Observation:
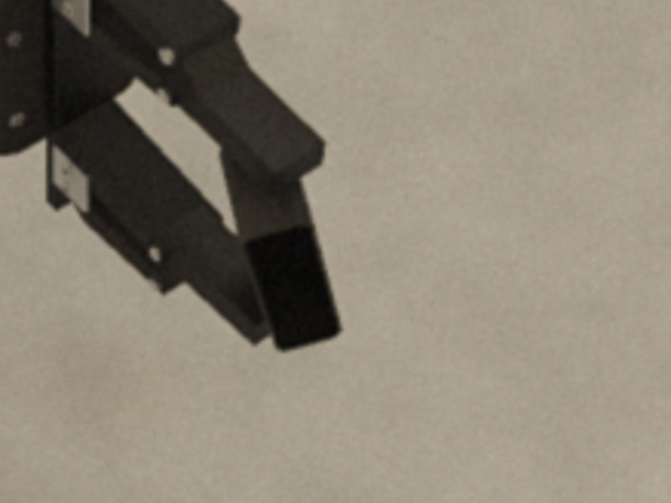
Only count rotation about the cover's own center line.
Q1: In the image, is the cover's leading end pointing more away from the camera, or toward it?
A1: Toward

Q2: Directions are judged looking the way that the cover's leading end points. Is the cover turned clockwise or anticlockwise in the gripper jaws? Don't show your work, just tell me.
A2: Clockwise

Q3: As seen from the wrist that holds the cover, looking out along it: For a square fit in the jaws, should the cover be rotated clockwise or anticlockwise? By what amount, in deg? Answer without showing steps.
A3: 15.6° anticlockwise
